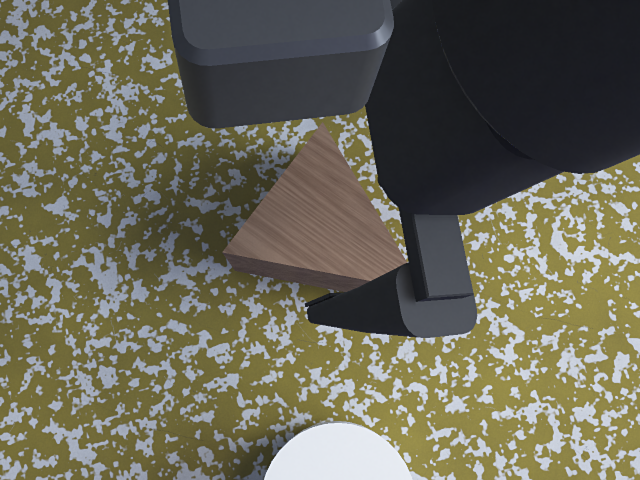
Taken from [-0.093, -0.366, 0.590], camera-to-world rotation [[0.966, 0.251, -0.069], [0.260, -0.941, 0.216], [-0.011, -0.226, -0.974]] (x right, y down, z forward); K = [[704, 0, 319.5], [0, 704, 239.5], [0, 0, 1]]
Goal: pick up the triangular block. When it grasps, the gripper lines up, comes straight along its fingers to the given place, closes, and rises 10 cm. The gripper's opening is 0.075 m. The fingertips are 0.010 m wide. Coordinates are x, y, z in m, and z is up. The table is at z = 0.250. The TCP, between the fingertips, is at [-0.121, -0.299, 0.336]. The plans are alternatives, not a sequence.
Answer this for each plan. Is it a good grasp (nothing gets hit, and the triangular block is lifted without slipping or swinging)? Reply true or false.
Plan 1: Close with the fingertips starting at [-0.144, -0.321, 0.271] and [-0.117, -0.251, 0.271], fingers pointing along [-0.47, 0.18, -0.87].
true
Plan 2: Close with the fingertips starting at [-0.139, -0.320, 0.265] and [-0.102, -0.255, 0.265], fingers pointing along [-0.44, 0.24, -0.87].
true
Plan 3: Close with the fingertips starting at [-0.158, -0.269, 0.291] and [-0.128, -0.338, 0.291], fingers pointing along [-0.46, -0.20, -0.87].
false
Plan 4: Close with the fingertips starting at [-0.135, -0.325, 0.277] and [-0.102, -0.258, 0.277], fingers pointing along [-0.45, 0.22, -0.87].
true
